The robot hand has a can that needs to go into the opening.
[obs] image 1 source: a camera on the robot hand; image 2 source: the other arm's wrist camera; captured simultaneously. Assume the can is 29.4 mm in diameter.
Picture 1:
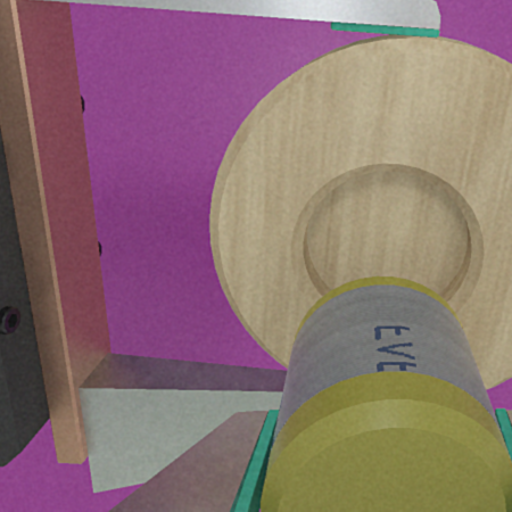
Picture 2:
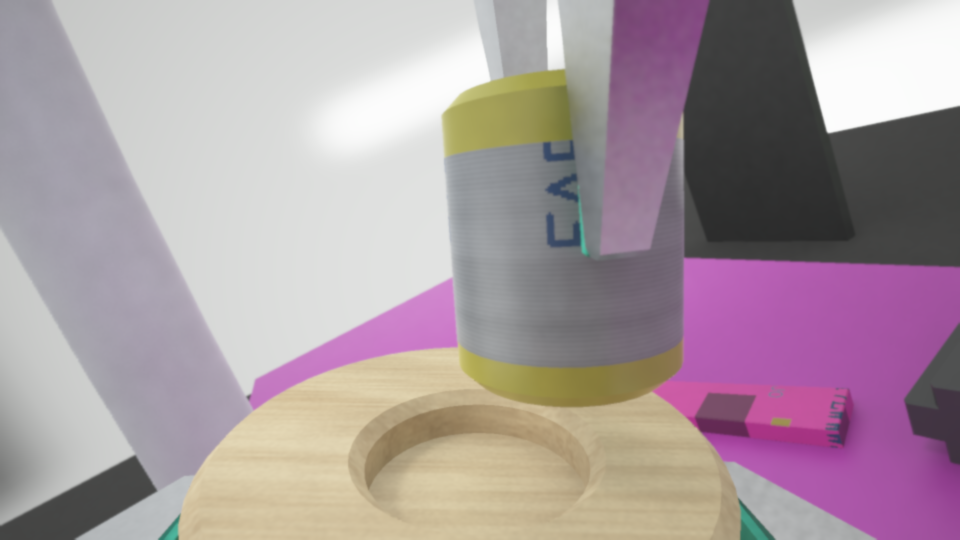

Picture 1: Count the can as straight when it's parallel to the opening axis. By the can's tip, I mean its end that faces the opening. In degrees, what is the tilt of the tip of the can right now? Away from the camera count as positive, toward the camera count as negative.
+3°
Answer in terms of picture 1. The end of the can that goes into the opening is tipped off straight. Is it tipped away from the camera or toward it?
away
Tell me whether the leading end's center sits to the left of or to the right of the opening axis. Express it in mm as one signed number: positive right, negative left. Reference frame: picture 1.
-1
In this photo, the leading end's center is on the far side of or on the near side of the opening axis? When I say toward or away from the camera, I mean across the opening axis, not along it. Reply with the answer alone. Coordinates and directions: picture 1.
Far side
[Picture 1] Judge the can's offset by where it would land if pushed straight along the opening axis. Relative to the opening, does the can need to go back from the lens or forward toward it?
Forward toward the lens, 12 mm.
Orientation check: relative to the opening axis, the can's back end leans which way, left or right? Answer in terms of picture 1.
Right
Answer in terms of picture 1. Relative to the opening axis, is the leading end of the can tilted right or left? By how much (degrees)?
3° left
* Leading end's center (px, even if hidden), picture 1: (379, 350)
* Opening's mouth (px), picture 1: (387, 256)
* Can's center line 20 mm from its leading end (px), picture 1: (385, 427)
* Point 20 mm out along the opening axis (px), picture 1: (387, 313)
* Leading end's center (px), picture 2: (567, 367)
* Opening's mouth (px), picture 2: (477, 443)
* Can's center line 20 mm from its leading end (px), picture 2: (561, 221)
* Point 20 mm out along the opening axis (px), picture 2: (476, 307)
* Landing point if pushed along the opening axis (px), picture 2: (564, 443)
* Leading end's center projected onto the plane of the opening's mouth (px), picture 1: (380, 315)
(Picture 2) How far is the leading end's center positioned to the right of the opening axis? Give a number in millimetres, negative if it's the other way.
12
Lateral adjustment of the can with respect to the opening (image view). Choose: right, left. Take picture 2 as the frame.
Left
